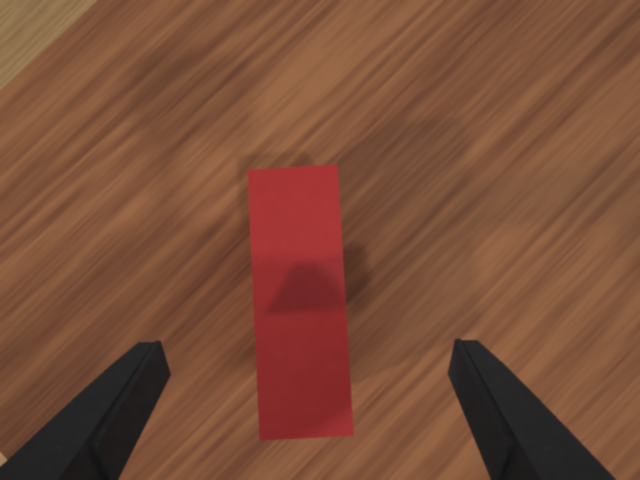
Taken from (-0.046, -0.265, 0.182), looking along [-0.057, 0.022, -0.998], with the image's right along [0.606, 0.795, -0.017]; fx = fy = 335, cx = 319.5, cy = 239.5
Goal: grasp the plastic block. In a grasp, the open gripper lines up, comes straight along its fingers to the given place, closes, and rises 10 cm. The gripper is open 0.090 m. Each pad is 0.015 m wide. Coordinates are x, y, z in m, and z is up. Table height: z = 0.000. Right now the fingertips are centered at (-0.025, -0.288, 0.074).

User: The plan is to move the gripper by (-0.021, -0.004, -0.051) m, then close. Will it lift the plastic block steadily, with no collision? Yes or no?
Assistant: Yes

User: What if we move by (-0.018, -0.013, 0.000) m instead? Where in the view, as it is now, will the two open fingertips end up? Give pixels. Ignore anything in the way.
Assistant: (102, 336) and (383, 335)

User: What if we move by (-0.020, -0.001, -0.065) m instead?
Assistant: (201, 290) and (376, 288)

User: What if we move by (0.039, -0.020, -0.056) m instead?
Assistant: (235, 415) and (425, 415)
